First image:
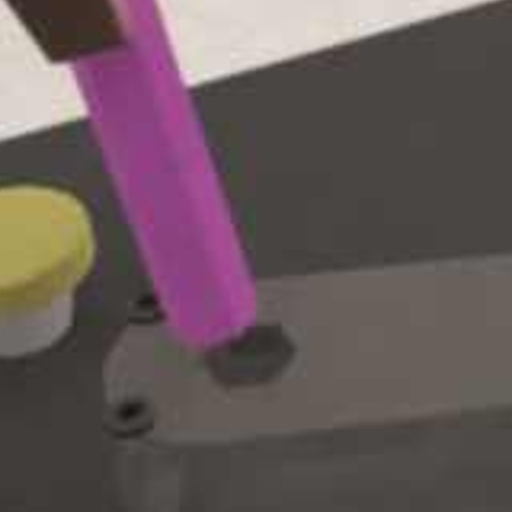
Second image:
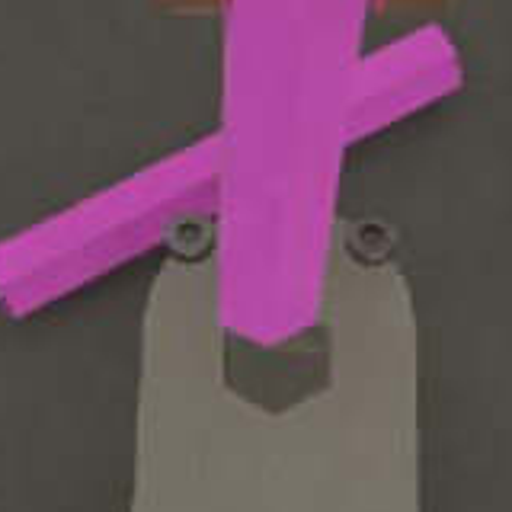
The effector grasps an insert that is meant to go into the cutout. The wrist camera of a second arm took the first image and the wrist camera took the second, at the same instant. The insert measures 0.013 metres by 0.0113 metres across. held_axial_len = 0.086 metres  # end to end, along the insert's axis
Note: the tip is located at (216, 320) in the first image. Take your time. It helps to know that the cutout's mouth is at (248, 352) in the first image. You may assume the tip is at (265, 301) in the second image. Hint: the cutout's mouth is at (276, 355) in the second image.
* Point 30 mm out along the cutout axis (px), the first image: (223, 195)
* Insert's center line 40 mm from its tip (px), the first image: (132, 87)
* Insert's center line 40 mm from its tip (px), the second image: (288, 66)
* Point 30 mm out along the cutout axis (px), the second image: (273, 245)
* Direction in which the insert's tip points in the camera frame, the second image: [-0.07, 0.47, 0.88]
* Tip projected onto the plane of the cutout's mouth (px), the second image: (267, 328)
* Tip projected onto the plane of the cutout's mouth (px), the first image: (223, 361)
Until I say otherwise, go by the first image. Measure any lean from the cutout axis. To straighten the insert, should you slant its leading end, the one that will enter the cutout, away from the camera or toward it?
away
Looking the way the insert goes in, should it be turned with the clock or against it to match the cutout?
With it
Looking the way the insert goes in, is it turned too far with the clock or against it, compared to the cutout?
Against it
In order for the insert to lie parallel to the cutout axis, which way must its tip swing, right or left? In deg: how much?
Left, 8 deg
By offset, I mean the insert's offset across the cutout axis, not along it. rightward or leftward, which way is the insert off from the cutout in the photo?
leftward
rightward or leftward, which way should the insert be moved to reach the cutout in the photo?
rightward
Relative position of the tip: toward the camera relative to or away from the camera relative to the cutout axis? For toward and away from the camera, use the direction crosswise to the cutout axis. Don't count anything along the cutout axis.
Toward
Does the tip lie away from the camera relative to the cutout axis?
No
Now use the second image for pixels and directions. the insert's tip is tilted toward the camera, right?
yes
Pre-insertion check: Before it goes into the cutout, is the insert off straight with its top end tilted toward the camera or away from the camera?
Its top end is tilted 8° away from the camera.
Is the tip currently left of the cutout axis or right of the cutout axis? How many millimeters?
Left, 1.0 mm
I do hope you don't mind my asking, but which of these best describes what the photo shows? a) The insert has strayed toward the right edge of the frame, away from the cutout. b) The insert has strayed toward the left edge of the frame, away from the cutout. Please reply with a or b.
b
